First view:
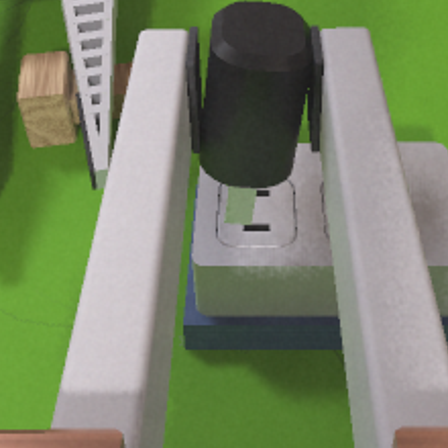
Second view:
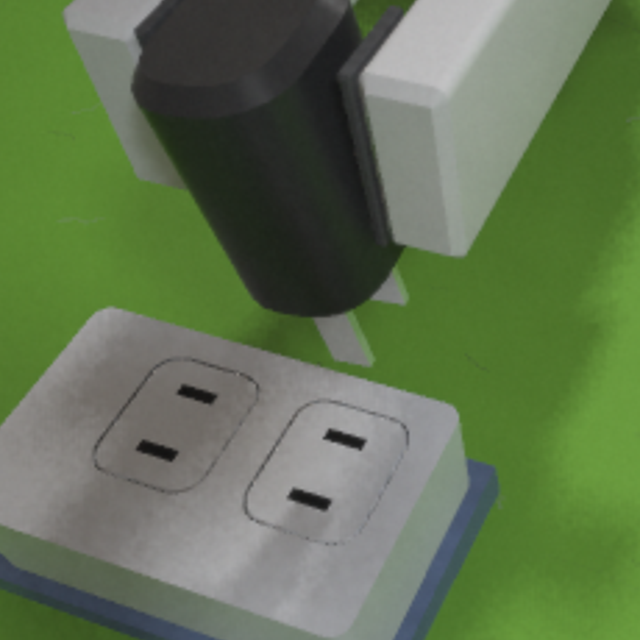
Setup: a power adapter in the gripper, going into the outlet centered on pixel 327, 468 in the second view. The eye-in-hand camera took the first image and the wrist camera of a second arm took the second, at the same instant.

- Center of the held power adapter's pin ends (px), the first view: (237, 204)
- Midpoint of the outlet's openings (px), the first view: (256, 209)
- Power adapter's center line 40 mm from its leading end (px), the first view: (258, 62)
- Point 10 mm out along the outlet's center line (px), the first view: (256, 182)
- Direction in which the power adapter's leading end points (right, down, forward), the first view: [-0.12, 0.84, 0.52]
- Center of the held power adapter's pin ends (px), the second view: (373, 330)
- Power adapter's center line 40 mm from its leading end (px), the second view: (265, 93)
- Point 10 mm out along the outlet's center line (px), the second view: (313, 431)
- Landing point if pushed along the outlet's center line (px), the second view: (392, 404)
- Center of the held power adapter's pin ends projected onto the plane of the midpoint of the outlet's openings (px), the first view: (239, 255)

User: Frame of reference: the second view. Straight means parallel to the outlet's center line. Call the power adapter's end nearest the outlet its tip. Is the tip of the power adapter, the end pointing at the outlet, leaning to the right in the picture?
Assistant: Yes

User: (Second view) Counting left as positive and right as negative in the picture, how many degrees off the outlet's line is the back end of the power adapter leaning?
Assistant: 7°

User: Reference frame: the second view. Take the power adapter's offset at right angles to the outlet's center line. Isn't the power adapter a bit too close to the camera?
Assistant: No

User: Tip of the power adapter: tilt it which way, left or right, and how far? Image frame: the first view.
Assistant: 7° to the right

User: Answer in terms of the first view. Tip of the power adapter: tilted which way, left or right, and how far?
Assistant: 7° to the left
